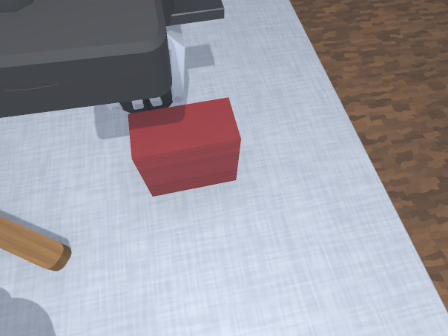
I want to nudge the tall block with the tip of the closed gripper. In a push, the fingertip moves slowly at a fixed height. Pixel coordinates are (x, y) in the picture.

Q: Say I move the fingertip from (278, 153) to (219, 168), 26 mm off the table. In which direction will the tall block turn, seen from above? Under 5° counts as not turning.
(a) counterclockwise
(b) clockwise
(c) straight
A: b

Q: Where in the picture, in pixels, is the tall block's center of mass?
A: (187, 150)

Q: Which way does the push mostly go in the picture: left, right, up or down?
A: left
